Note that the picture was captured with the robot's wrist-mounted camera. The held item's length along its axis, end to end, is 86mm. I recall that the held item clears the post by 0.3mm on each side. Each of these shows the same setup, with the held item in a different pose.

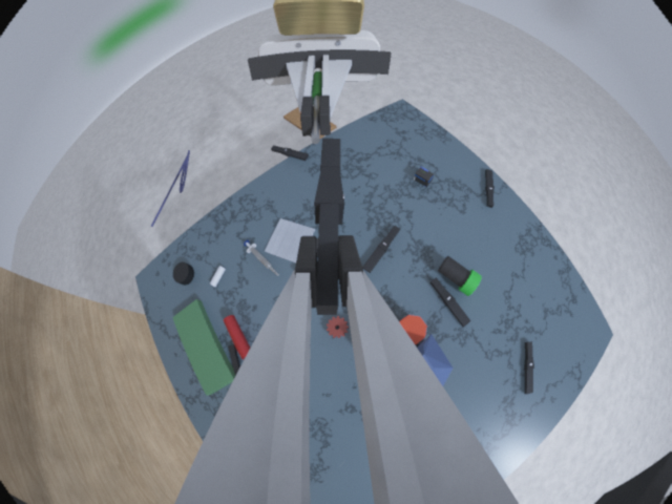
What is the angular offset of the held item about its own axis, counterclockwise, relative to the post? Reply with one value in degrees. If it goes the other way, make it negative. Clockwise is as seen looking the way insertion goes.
-3

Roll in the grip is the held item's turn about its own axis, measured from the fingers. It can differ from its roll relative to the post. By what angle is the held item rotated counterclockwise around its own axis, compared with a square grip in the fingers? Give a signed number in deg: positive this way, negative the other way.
0

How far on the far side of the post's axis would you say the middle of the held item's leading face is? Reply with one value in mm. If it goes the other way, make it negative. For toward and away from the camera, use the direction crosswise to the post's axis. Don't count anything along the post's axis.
-0.5
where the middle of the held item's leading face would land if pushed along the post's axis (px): (331, 138)
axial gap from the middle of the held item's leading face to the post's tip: 6.6 mm

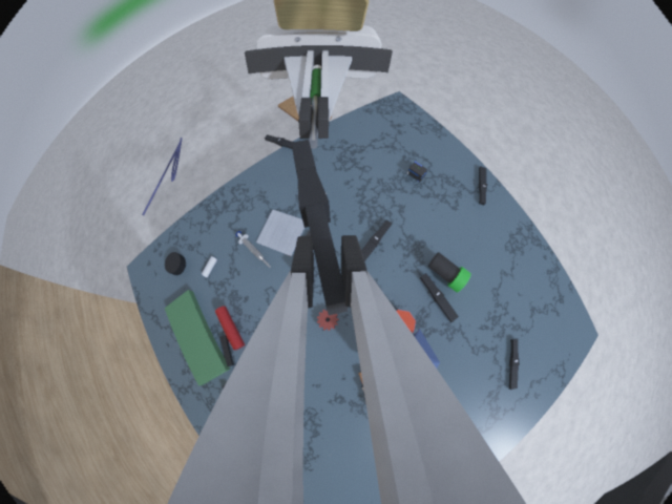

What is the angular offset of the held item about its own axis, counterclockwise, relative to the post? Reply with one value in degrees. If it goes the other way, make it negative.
4

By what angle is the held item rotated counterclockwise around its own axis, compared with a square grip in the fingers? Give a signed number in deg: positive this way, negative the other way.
4

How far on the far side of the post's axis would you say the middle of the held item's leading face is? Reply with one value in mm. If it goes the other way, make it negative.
-0.3
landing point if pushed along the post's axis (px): (301, 143)
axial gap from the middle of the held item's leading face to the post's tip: 4.1 mm

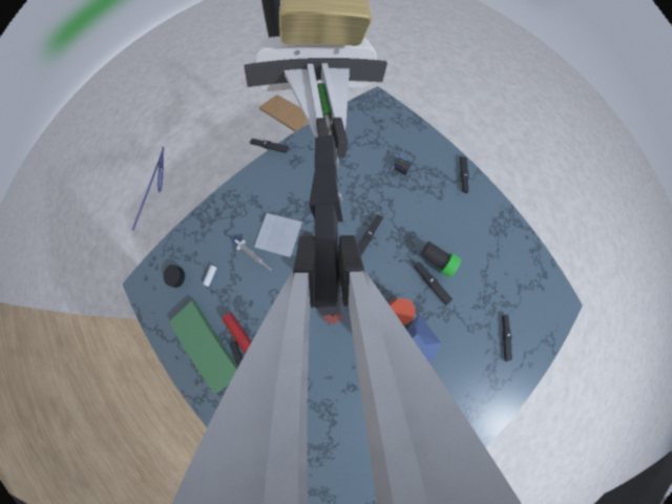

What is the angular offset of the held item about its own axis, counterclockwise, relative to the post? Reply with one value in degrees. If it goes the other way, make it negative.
12

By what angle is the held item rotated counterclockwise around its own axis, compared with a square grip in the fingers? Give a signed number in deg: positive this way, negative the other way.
10

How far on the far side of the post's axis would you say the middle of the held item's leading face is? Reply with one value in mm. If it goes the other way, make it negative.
-21.5
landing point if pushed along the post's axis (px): (325, 141)
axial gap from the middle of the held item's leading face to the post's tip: 1.4 mm

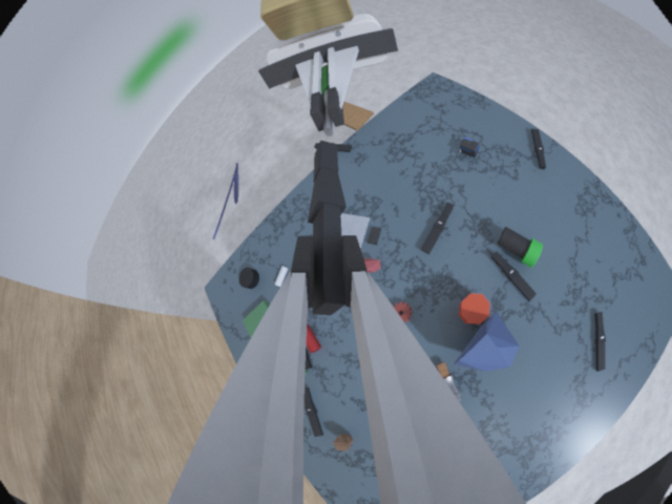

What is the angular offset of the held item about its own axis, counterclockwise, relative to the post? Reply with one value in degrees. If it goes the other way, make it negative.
-40

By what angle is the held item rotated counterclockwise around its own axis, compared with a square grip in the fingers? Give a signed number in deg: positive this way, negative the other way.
-19

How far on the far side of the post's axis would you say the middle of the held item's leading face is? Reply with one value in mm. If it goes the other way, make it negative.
2.9
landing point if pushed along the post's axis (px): (325, 136)
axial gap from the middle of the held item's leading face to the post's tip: 11.6 mm

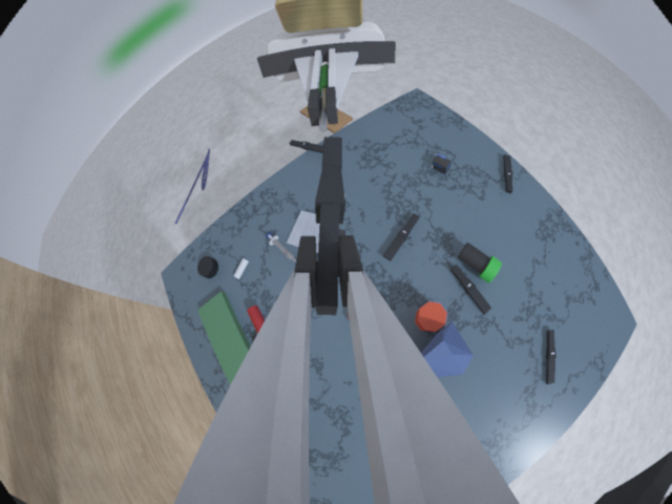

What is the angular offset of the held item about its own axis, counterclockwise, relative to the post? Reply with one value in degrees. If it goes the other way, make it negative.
-9

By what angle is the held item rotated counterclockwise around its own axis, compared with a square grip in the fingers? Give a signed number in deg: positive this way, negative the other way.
0

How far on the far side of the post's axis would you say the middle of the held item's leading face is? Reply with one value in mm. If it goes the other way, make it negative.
-1.7
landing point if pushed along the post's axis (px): (332, 126)
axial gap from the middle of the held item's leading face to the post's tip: 17.1 mm

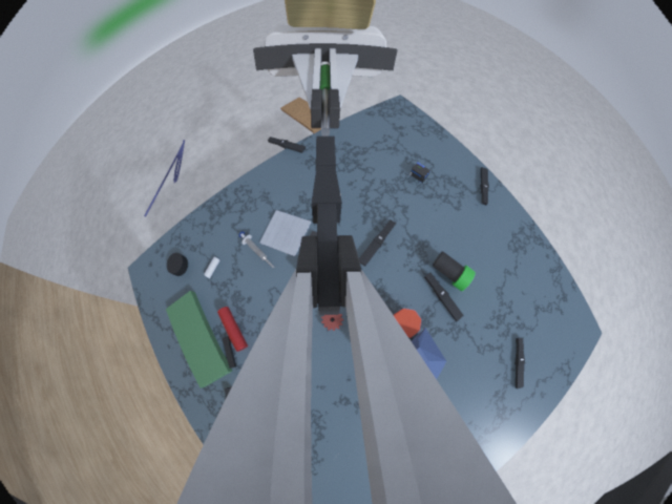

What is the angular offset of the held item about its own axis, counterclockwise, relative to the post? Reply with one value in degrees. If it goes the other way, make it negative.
0

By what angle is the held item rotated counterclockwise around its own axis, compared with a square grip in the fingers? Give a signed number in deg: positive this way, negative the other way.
0

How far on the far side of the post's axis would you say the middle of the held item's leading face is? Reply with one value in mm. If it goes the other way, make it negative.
0.0
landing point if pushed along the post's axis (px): (325, 132)
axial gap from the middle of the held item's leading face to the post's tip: 10.0 mm

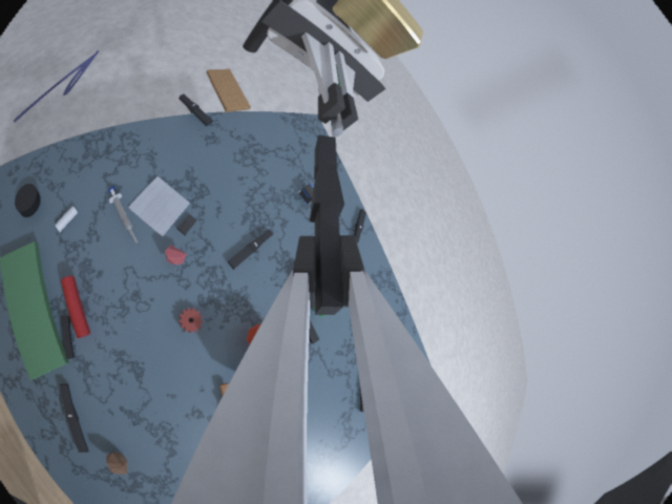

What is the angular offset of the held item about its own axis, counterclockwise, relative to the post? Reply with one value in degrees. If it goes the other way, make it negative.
32

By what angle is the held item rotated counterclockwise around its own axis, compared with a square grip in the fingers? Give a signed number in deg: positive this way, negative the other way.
-11

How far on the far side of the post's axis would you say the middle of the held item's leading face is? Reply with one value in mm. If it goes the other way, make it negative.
6.3
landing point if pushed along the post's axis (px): (325, 143)
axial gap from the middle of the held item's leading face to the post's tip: 0.3 mm

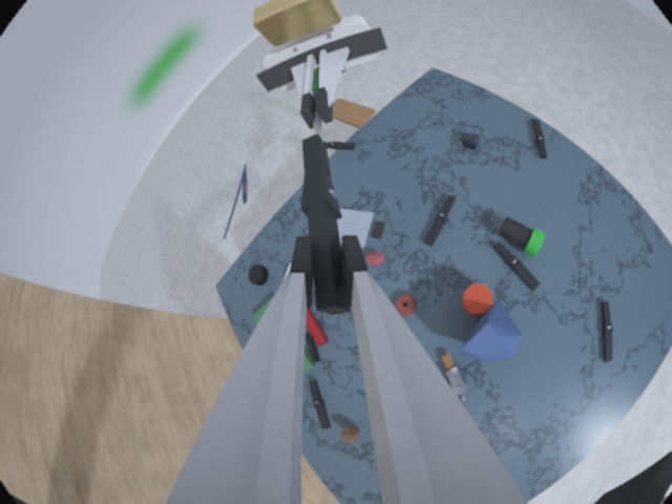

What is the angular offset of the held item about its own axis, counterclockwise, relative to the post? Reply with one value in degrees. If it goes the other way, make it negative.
1

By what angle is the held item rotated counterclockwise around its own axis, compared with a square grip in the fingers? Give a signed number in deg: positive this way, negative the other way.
25

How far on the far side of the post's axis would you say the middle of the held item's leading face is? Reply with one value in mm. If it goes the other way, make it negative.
-8.2
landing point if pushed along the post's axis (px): (315, 118)
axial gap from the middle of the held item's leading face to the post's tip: 23.8 mm
